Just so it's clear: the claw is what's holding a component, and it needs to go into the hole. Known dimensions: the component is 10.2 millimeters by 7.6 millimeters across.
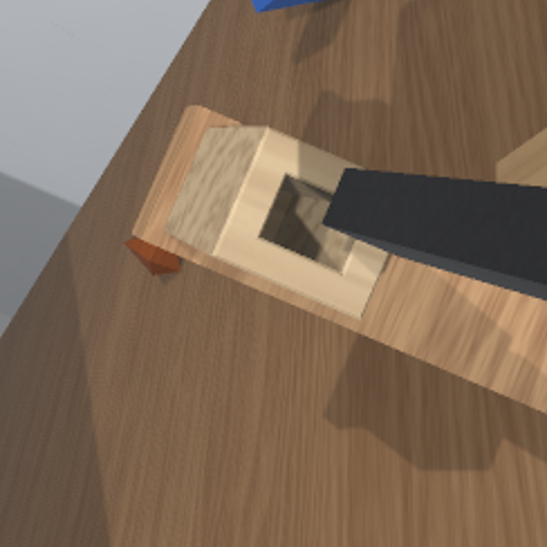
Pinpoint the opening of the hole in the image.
(315,223)
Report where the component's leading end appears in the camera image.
(371,212)
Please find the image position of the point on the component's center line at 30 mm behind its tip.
(515,241)
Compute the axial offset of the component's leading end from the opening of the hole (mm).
1.9 mm
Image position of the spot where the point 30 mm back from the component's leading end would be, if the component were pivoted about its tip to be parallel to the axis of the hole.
(515,241)
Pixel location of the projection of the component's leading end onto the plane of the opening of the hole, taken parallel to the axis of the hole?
(364,210)
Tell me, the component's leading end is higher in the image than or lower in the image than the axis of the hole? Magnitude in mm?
higher, 3.0 mm
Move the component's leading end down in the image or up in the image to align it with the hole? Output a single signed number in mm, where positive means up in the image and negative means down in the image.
-3.0
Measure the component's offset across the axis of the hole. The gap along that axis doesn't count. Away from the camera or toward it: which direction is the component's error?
Away from the camera.
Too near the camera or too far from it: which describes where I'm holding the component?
Too far from it.
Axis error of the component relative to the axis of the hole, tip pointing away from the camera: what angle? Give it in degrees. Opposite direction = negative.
0
